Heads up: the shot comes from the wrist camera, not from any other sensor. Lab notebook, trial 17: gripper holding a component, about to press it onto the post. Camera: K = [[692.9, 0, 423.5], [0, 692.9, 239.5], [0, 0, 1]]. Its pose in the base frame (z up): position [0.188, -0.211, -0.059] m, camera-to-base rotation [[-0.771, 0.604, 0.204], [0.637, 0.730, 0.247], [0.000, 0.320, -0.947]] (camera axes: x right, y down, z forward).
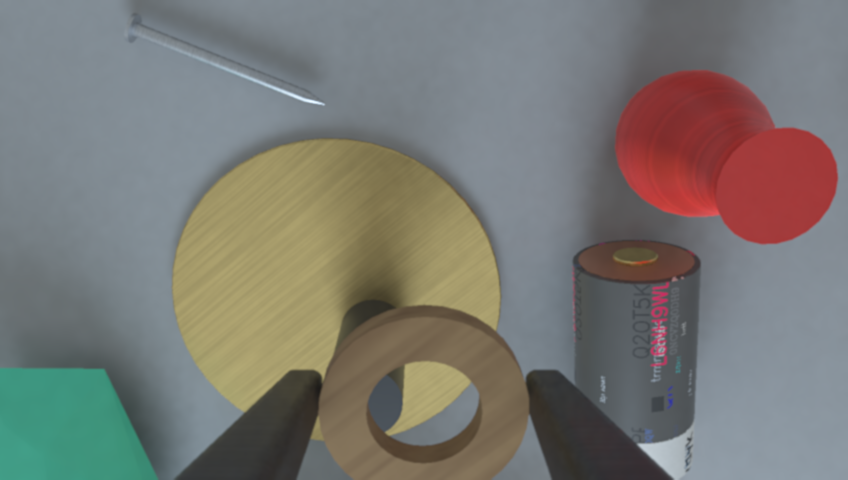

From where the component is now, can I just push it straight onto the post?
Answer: No. Shift the component 13 mm to the left and 25 mm away from the viewer. Then push it straight on.
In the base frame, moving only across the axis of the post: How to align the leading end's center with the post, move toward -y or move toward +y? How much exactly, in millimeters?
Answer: +y, 9 mm
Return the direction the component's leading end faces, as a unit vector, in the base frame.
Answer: [0.03, -0.01, -1.00]
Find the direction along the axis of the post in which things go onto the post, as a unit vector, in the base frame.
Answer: [0.00, 0.00, -1.00]
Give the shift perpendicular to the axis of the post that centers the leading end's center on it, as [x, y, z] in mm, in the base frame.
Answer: [26.8, 8.8, 0.0]
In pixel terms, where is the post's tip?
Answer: (362, 403)
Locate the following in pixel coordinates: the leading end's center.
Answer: (423, 397)
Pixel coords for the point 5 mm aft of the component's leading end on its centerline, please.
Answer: (424, 412)
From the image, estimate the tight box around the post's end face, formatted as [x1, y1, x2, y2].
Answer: [322, 367, 402, 437]
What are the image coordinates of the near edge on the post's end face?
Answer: (365, 367)
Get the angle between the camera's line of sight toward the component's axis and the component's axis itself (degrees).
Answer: 31 deg
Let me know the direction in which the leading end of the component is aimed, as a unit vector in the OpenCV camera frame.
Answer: [-0.03, -0.31, 0.95]
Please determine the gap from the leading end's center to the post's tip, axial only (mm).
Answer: 36 mm
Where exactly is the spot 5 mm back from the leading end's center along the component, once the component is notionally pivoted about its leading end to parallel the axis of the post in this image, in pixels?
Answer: (423, 412)
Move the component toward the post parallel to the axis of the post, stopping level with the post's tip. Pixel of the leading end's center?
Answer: (423, 314)
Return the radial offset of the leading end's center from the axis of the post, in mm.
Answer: 28 mm
